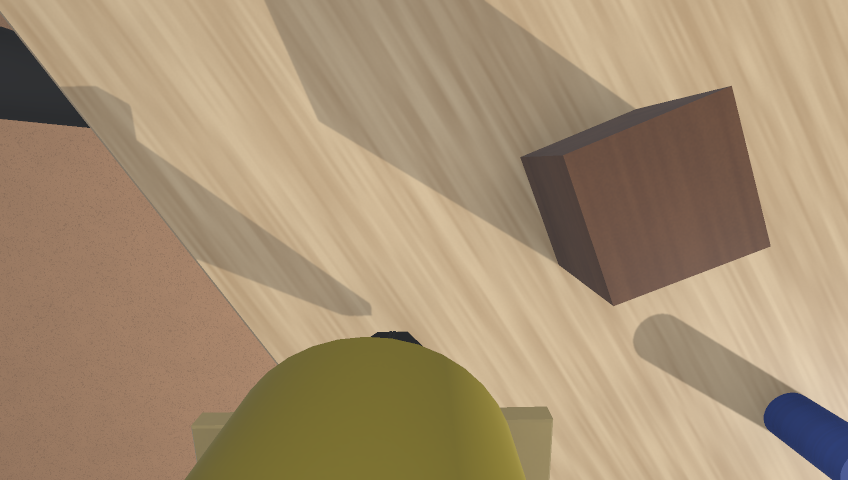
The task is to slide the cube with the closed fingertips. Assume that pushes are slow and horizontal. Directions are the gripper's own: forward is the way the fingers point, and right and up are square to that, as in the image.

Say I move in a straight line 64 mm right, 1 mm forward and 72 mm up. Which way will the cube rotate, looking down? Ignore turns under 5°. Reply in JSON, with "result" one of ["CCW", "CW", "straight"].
{"result": "CW"}
